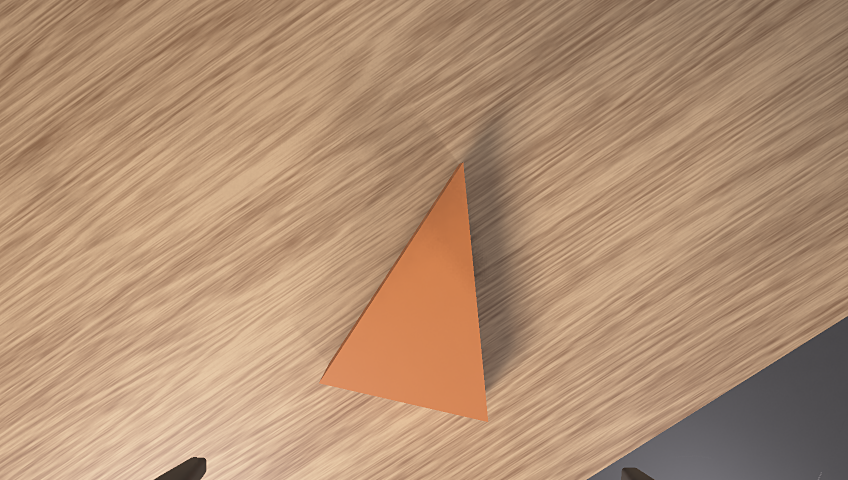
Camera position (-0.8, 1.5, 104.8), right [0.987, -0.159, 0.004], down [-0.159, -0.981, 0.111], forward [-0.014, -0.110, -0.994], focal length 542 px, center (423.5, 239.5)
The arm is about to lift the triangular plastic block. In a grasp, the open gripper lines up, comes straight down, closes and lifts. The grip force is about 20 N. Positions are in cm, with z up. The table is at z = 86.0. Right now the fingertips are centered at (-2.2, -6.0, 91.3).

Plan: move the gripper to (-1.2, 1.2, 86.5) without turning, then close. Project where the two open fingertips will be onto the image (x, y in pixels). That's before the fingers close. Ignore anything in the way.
(251, 184) and (575, 193)

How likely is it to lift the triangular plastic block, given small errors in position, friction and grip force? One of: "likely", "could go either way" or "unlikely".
likely
